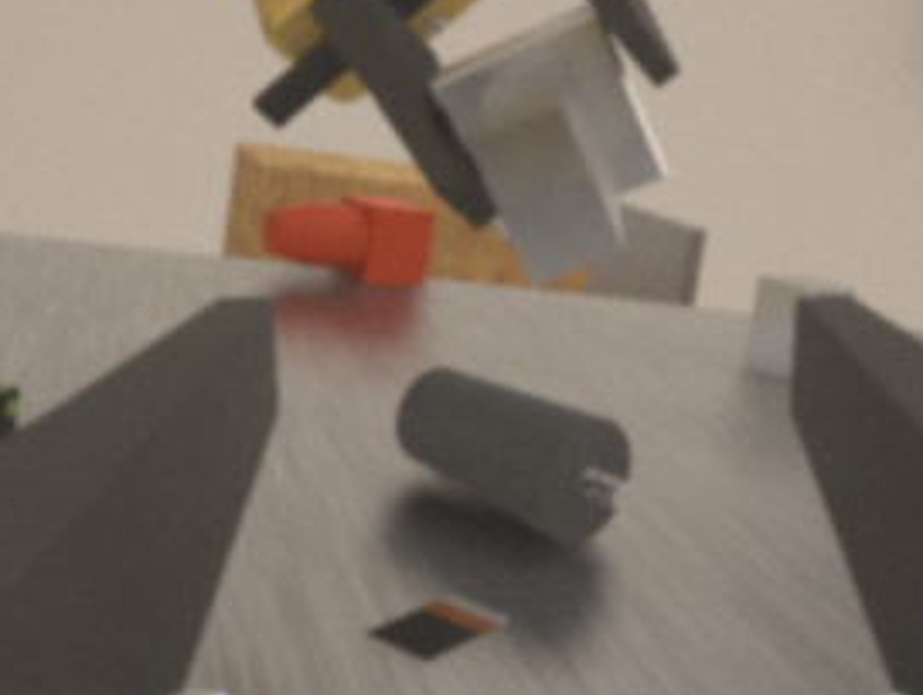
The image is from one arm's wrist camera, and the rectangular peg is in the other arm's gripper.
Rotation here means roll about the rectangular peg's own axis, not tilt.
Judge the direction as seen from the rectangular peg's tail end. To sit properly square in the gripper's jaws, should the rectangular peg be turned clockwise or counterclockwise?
clockwise
